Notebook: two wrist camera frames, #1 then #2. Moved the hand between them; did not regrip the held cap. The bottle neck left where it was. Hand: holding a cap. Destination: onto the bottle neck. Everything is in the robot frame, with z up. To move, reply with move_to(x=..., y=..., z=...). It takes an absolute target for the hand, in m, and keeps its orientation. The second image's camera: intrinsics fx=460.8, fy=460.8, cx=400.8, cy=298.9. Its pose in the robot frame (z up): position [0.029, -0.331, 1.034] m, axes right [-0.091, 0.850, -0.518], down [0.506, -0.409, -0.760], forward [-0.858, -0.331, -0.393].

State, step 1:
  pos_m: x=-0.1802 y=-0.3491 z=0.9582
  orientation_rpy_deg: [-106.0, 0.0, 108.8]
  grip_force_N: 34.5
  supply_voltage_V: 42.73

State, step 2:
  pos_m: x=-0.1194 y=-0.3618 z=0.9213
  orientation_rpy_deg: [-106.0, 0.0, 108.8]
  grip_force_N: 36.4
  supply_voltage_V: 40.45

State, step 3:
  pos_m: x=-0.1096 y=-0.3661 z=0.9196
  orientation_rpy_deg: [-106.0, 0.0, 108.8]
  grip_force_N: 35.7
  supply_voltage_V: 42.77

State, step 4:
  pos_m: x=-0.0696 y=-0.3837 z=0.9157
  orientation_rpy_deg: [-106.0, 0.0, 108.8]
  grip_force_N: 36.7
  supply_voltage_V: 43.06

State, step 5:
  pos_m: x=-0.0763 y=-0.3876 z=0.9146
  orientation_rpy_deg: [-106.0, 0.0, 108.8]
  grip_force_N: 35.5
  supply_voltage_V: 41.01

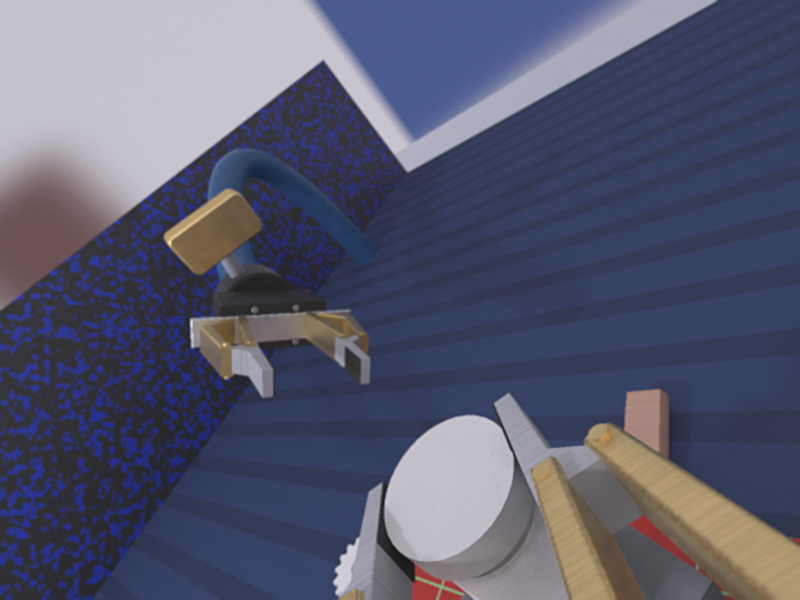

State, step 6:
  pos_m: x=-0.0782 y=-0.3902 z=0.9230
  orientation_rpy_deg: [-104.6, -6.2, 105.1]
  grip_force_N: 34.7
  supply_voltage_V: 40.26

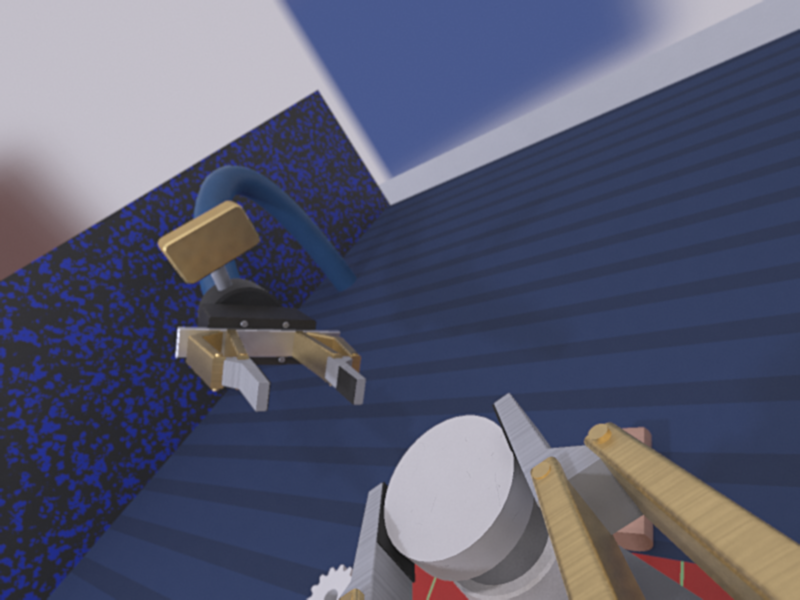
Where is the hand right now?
x=-0.0782 y=-0.3902 z=0.9230
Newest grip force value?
34.7 N
